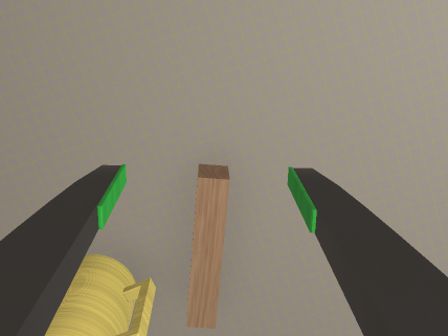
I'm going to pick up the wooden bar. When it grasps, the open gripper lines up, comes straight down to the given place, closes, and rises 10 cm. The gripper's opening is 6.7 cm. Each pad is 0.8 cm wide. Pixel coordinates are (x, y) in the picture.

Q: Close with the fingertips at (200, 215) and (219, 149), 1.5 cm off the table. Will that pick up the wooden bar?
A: No
